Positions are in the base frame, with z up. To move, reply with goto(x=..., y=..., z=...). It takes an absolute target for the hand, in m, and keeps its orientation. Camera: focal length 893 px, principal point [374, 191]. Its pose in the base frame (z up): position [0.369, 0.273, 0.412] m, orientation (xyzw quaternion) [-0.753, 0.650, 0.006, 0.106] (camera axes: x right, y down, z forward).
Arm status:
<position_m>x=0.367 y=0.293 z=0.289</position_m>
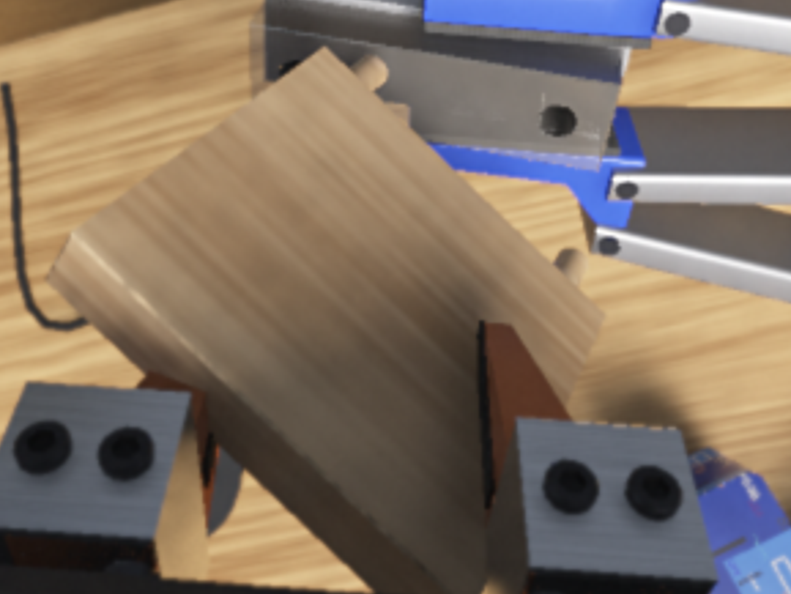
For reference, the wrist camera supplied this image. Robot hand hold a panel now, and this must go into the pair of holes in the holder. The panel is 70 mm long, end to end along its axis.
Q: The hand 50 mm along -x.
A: goto(x=0.317, y=0.293, z=0.289)
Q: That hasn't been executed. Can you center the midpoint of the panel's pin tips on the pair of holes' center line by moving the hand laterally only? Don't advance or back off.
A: goto(x=0.371, y=0.304, z=0.293)
